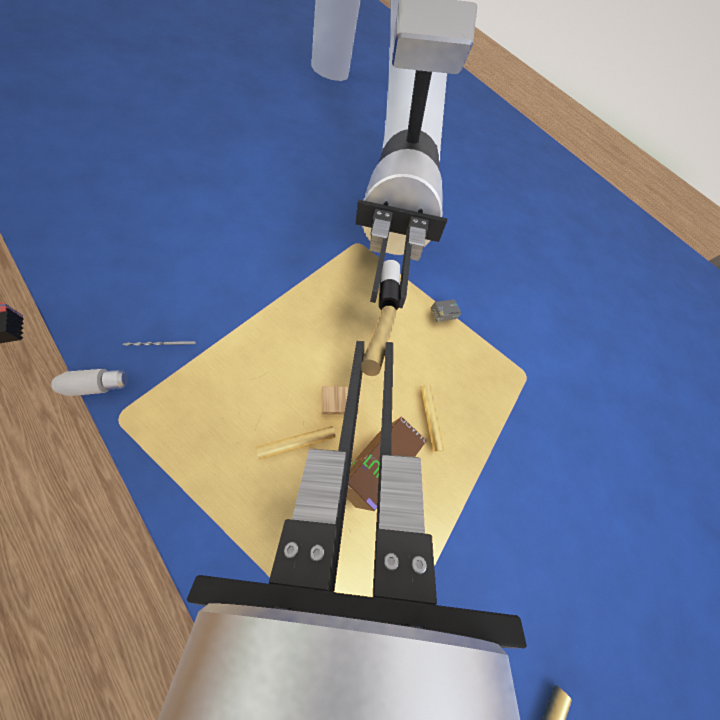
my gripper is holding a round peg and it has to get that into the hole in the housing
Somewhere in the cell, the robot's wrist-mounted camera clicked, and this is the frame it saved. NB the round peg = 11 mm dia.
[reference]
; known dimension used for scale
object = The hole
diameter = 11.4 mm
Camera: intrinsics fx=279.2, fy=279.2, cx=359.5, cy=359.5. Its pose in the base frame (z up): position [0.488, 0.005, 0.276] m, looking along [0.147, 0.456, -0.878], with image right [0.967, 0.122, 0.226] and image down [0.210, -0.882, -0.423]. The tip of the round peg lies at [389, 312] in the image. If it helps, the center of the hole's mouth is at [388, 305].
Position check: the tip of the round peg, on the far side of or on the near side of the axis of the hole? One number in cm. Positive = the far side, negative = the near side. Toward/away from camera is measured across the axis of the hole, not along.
-0.5
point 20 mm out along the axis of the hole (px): [387, 325]
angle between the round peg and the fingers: 11°

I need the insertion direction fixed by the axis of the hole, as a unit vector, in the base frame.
[0.00, 0.99, -0.13]

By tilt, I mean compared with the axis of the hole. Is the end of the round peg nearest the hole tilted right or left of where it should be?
right
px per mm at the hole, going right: 1.3

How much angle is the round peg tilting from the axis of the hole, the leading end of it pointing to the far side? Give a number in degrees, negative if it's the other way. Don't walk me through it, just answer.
19

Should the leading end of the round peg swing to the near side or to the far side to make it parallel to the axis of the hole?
near side
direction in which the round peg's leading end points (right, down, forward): [0.23, -0.57, 0.79]
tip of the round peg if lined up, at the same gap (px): [388, 317]

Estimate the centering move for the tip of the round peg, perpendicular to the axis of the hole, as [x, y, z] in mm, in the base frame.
[1.2, -0.6, -5.0]
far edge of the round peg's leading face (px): [388, 319]
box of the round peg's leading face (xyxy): [381, 305, 396, 319]

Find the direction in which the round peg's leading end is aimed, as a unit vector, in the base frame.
[0.22, 0.89, -0.40]
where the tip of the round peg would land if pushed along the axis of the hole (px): [389, 300]
